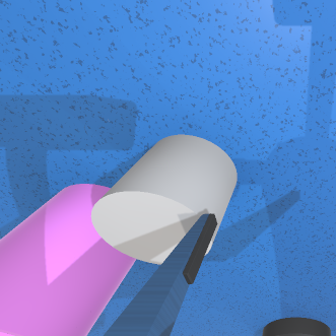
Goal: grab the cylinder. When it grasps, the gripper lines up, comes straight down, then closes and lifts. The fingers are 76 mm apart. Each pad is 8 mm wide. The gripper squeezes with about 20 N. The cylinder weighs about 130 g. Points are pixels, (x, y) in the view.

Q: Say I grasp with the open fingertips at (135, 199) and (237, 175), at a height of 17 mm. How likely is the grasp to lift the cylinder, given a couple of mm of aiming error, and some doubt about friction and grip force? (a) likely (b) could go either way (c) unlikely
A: a
